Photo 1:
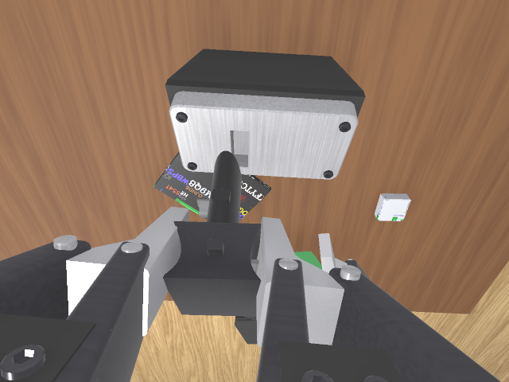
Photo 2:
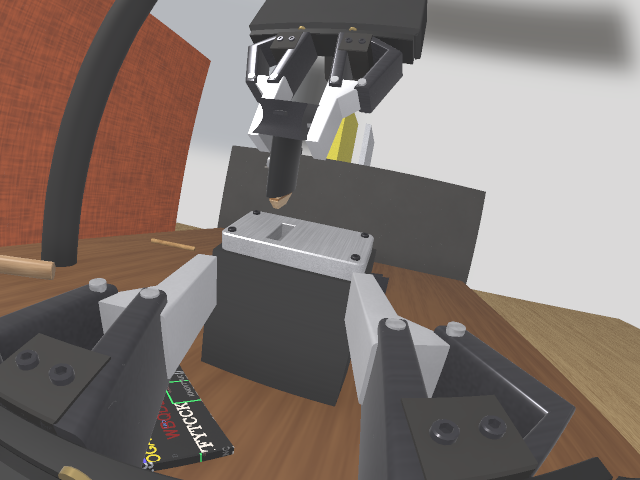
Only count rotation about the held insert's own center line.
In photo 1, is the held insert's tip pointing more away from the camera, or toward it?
Away
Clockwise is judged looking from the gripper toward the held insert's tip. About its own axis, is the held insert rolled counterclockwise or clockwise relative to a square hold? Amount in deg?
Counterclockwise, 4.0°
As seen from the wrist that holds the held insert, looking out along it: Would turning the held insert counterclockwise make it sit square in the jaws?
No
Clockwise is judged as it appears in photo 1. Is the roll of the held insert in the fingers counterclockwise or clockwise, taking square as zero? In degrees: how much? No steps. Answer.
Counterclockwise, 4.0°
